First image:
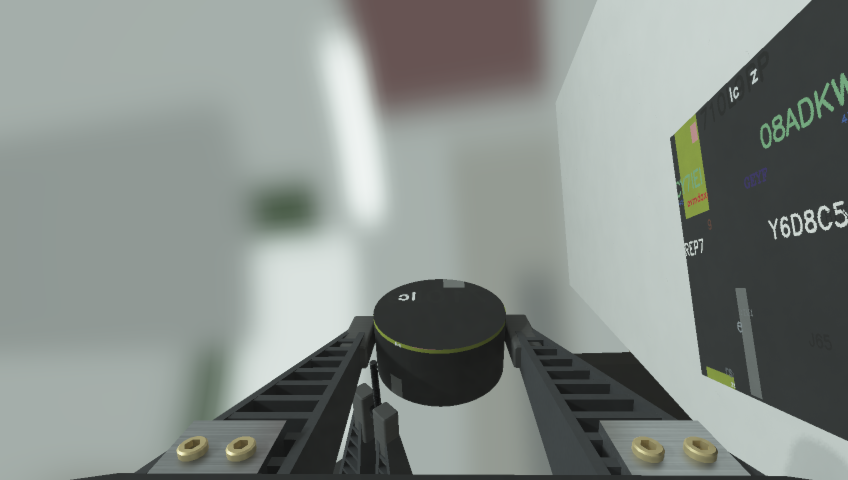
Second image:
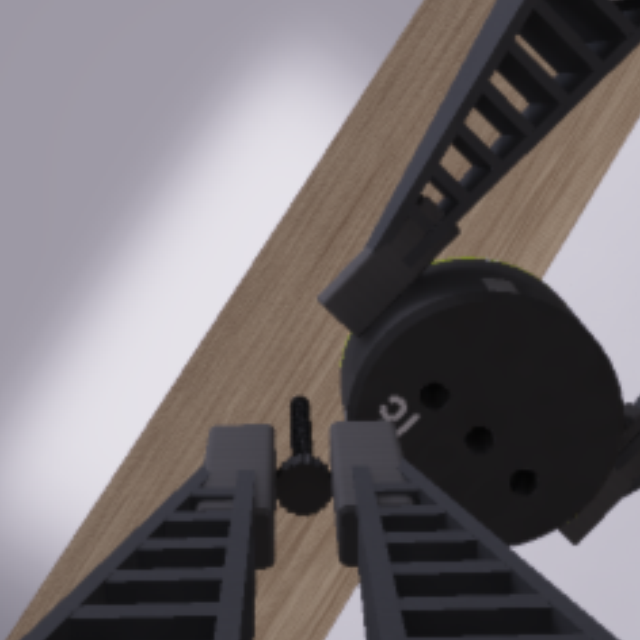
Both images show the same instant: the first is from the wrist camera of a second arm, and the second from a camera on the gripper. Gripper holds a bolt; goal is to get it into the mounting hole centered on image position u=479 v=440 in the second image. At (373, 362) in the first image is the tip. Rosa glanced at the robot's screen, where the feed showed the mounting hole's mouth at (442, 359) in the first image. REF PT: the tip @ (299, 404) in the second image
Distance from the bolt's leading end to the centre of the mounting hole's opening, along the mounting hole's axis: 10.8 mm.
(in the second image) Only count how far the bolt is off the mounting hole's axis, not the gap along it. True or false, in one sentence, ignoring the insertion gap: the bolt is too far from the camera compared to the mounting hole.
False, it is not too far from the camera.

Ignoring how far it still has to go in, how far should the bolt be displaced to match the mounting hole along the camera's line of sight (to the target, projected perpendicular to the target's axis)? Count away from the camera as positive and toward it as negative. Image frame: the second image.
+16 mm

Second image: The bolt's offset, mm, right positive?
-25 mm

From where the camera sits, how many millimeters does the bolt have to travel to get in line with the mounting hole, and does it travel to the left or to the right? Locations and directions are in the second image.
25 mm, to the right

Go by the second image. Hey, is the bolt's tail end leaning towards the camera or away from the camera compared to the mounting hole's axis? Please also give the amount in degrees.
away, 1°
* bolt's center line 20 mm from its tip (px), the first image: (377, 402)
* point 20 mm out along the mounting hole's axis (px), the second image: (504, 500)
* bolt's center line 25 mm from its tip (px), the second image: (303, 485)
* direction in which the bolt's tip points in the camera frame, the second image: [0.01, -0.21, 0.98]
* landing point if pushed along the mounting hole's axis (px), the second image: (298, 377)
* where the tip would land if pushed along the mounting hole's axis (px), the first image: (371, 338)
